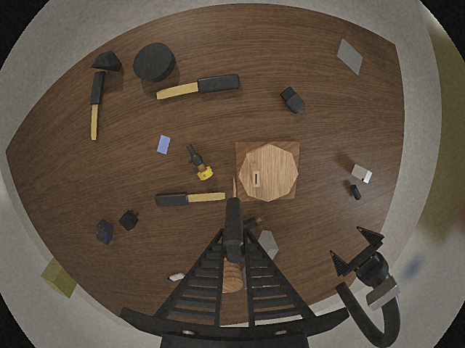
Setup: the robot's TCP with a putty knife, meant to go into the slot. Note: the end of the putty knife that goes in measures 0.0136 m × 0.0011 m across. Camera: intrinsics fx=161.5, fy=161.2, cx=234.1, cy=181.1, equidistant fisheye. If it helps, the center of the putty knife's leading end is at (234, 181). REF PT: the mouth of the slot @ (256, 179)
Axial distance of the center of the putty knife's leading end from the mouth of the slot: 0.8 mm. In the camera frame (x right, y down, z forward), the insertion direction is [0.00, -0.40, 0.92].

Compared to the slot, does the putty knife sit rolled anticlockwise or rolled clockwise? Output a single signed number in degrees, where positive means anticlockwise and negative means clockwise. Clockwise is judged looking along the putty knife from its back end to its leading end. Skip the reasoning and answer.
+5
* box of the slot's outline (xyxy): [255, 173, 256, 184]
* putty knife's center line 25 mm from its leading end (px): (234, 189)
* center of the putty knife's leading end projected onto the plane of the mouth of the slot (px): (234, 180)
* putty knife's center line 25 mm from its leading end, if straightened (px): (234, 189)
